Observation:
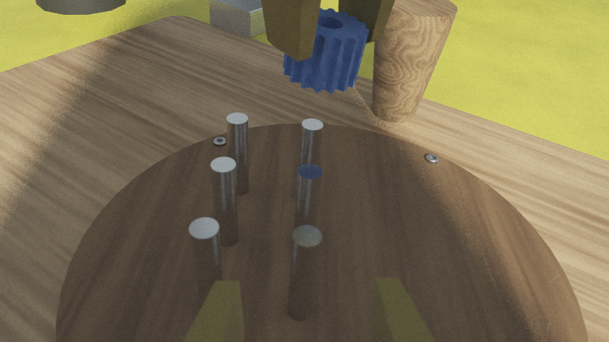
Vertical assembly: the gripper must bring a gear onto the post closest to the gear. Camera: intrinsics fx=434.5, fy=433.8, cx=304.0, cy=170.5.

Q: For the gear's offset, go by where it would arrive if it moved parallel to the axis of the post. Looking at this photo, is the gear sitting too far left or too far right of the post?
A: It's sitting too far right.
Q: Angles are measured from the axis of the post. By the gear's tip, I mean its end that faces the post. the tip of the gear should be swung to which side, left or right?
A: right
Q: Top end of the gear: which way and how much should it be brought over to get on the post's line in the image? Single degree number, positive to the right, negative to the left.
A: -5°
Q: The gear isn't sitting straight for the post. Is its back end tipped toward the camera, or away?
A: Toward
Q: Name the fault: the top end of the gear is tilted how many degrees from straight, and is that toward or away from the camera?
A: 2 degrees toward the camera
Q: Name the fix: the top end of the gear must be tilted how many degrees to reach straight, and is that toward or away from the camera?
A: 2 degrees away from the camera
